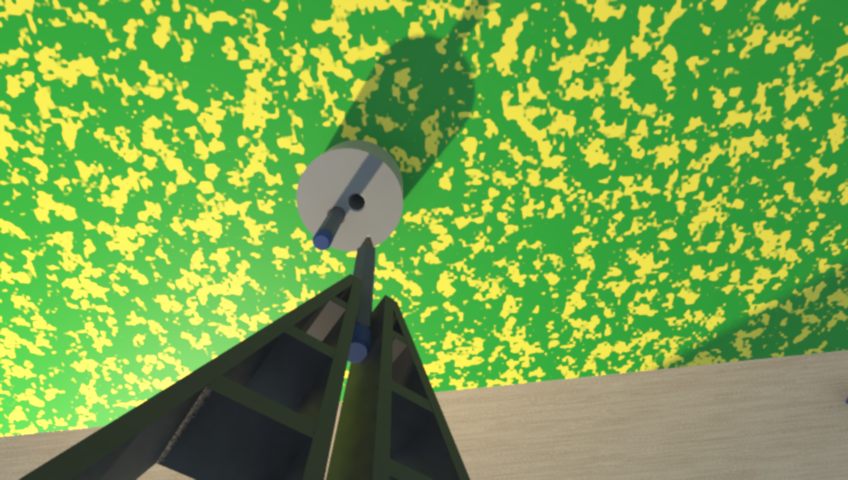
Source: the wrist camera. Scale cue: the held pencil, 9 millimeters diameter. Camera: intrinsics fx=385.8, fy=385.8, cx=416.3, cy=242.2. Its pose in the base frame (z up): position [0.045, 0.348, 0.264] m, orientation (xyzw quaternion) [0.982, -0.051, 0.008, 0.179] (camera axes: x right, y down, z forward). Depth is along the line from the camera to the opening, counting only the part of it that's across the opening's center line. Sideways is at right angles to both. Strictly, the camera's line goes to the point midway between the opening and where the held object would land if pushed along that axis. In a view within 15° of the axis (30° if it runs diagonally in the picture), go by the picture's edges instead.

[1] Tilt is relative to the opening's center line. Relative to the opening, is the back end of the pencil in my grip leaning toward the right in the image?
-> Yes
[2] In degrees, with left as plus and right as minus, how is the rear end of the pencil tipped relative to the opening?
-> -3°
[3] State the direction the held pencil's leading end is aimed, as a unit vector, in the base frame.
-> [-0.03, 0.06, -1.00]
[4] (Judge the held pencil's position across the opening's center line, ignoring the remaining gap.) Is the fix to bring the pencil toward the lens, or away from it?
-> Toward the lens, 1.8 mm.
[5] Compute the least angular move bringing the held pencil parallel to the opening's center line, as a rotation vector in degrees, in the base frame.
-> [-4, -2, 0]
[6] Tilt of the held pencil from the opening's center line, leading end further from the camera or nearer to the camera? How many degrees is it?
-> 2° nearer
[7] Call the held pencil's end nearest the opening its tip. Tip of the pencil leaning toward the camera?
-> Yes
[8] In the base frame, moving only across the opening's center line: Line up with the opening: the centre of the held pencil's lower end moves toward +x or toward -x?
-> -x
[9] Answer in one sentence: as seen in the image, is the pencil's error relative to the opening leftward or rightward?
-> Its error is rightward.
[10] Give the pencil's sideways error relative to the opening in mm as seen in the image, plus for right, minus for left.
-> +11.6 mm
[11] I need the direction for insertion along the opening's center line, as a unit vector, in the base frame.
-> [0.00, 0.00, -1.00]
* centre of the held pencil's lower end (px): [368, 235]
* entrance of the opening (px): [356, 202]
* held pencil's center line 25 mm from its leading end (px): [366, 257]
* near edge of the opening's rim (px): [359, 194]
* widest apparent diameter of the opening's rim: 17 px
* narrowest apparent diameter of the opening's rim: 16 px
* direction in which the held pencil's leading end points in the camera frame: [-0.07, -0.40, 0.91]
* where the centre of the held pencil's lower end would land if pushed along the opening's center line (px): [374, 211]
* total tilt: 4°
